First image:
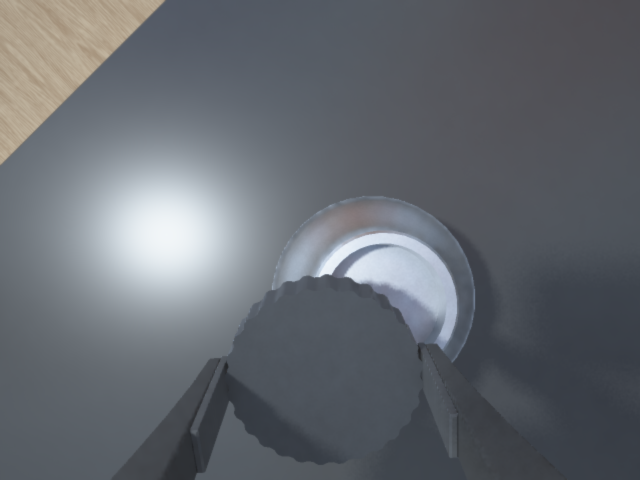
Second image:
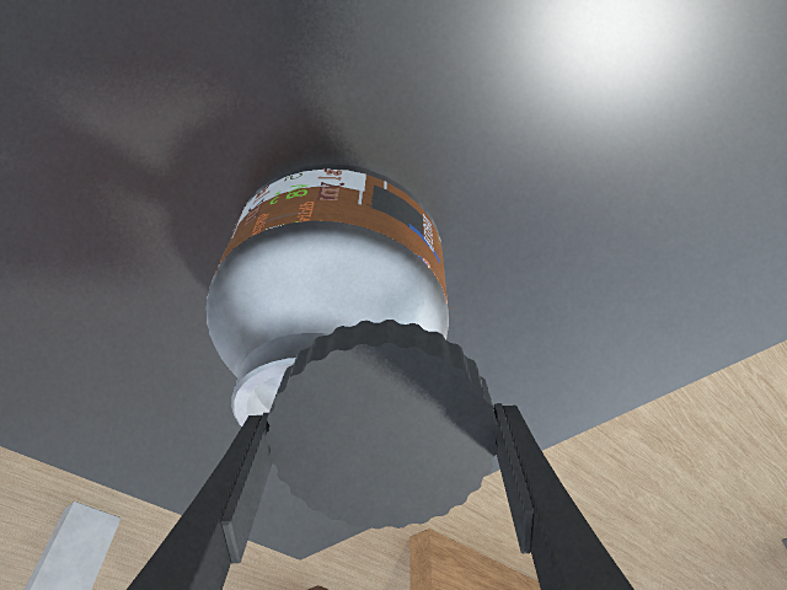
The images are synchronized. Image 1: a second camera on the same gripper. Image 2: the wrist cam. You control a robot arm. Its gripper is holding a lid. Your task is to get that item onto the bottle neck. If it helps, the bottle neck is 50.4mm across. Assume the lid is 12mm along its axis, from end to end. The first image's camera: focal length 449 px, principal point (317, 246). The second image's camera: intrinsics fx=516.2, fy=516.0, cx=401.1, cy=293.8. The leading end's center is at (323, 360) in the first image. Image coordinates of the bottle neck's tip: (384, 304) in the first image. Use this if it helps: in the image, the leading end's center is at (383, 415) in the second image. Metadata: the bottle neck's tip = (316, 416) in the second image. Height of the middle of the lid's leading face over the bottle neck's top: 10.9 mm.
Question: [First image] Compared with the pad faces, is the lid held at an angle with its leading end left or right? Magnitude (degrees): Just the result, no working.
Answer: 0 deg
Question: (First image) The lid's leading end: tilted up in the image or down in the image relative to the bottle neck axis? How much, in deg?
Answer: up, 17 deg
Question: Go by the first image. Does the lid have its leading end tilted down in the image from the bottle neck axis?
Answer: no
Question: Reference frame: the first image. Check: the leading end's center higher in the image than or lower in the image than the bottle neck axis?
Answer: lower
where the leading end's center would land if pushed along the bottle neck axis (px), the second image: (384, 382)
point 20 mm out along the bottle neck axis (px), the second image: (306, 477)
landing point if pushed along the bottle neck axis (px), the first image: (323, 353)
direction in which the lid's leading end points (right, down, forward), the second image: [0.00, -0.41, 0.91]
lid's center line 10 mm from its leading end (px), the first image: (324, 378)
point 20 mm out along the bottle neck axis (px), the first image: (394, 311)
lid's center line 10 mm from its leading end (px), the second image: (382, 440)
